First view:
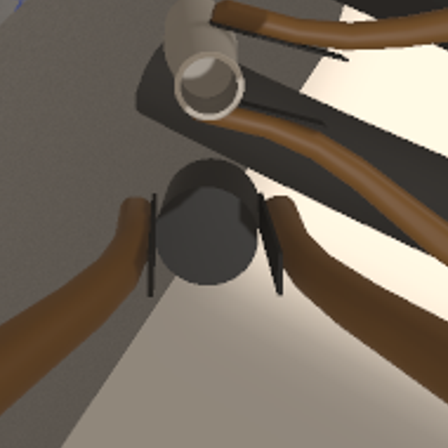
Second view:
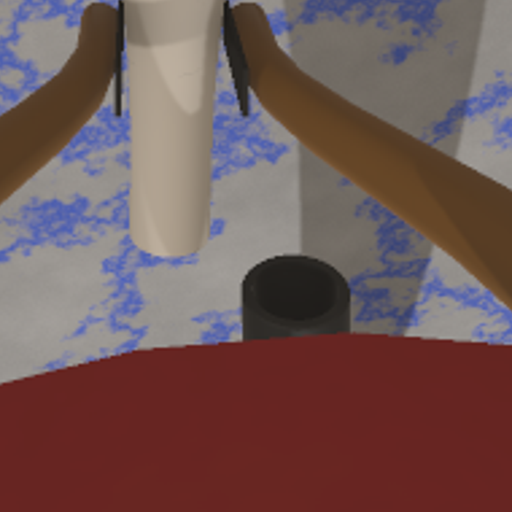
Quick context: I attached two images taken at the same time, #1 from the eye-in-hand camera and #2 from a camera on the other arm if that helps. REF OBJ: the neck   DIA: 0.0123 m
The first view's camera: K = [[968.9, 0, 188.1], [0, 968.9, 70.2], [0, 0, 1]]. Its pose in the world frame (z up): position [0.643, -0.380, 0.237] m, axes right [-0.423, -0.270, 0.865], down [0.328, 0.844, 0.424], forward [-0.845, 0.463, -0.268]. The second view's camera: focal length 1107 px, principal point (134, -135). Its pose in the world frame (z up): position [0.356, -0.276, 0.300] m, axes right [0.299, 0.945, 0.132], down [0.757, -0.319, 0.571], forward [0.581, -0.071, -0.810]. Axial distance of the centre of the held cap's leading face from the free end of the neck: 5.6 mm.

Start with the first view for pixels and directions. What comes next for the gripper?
Tilt the held cap's tail end 5.5° to the right and 2.5° toward the top of the picture, pivoting on its leading end. Shift the held cap 19.4 mm toward the top of the picture. Then guide it straight on.
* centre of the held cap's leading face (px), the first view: (211, 203)
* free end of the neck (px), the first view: (209, 86)
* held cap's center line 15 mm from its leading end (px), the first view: (206, 235)
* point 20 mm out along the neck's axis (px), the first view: (214, 108)
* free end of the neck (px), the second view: (169, 234)
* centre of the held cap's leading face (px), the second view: (295, 289)
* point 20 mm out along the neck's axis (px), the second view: (167, 346)
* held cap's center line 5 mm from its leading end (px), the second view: (295, 316)
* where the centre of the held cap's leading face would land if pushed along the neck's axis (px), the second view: (296, 256)
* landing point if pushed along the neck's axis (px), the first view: (210, 194)

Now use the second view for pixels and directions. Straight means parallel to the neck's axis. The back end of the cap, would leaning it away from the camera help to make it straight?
No

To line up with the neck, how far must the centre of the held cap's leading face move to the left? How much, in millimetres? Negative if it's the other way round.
19.1
